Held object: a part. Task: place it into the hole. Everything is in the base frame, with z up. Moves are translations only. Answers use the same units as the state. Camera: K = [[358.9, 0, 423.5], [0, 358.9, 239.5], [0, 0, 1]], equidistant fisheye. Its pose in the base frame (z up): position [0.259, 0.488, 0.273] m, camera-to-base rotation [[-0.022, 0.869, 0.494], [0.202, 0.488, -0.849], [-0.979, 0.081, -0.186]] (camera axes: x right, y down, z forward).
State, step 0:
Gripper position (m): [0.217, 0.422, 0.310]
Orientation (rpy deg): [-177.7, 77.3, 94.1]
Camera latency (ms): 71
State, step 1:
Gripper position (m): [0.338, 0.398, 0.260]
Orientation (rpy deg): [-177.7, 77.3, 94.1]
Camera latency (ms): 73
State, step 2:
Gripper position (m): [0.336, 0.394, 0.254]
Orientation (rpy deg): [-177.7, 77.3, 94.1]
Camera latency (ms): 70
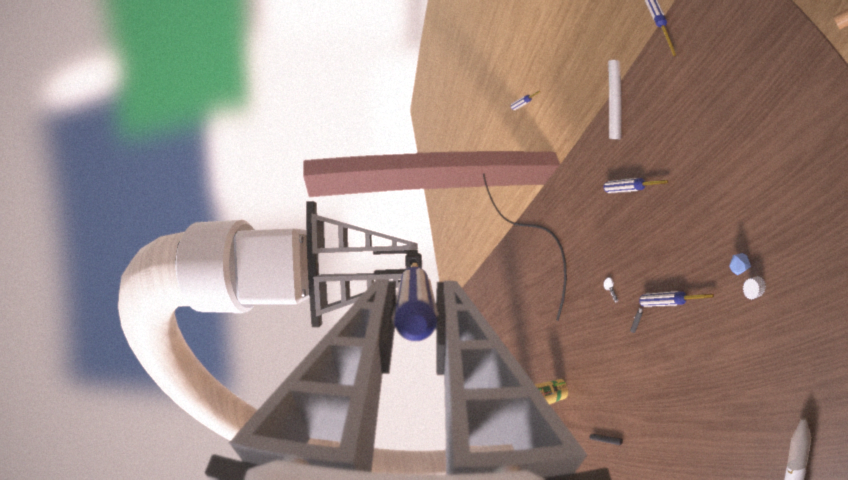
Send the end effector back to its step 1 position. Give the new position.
[0.338, 0.398, 0.260]
